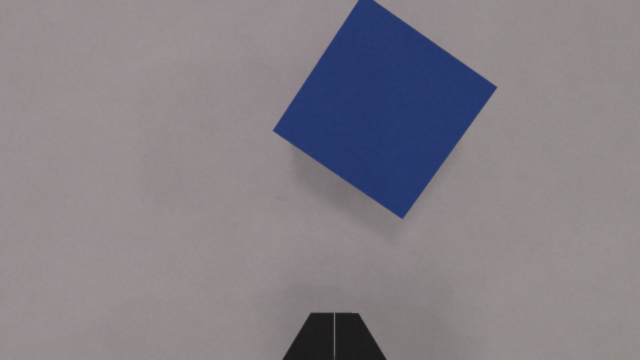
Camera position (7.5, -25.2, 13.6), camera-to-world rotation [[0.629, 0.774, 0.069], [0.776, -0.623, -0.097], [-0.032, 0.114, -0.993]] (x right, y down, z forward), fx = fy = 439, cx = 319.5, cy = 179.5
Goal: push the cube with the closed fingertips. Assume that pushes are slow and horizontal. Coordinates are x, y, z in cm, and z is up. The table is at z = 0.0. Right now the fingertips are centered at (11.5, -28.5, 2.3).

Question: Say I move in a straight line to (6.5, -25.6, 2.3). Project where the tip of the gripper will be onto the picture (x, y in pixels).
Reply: (299, 106)

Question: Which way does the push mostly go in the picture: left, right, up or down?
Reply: up

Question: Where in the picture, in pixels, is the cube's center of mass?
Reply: (375, 112)

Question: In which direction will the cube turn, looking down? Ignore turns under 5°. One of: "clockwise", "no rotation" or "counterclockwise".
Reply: clockwise

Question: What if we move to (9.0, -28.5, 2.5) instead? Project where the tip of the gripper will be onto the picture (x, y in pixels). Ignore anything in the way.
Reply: (273, 251)
